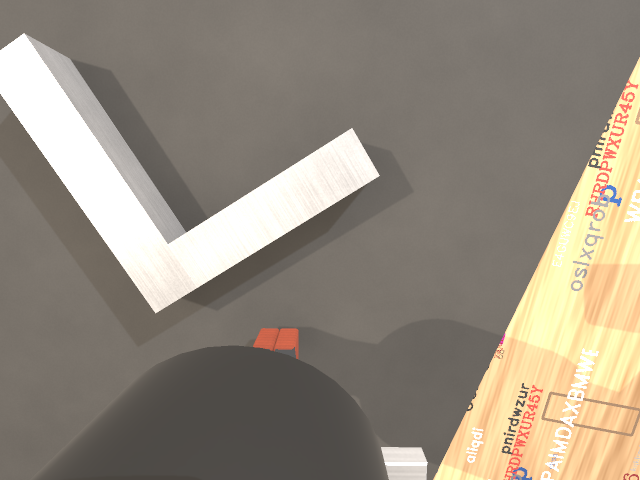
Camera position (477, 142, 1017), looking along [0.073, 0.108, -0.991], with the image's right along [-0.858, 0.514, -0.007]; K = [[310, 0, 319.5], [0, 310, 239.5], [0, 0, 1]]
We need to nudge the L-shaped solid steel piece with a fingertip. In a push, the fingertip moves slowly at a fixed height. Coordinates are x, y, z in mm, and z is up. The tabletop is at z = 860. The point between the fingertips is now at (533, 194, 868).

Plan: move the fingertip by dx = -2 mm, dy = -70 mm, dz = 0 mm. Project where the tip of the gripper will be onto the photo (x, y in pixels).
(206, 224)

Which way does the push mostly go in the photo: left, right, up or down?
up

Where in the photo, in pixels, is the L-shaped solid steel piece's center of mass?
(182, 194)

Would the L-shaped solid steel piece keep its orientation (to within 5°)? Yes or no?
Yes
